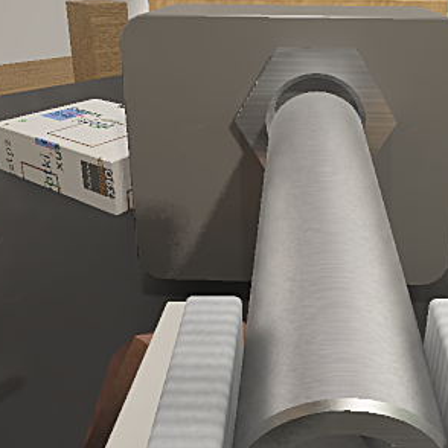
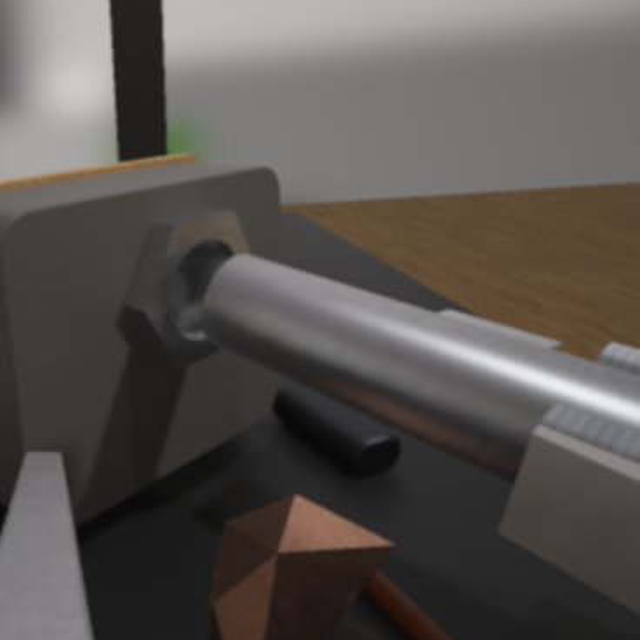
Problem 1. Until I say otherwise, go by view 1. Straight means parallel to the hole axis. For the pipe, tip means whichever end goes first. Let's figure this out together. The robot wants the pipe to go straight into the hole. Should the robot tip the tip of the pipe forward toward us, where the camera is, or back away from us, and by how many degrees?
Back away from us, 7 degrees.
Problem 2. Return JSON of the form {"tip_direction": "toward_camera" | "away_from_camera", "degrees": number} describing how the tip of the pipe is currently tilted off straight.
{"tip_direction": "toward_camera", "degrees": 7}
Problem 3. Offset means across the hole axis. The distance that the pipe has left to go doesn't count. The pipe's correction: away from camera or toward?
Toward the camera.
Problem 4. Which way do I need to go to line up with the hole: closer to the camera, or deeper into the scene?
Closer to the camera.
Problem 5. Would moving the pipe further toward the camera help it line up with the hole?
Yes
